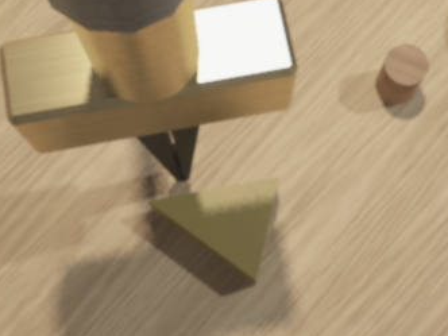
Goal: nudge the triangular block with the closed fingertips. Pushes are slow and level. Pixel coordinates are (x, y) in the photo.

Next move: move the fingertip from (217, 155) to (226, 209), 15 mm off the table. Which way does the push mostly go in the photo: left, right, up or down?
down

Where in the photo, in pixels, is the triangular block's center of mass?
(227, 223)

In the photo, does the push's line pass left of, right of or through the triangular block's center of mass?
Through it

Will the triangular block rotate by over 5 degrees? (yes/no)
no
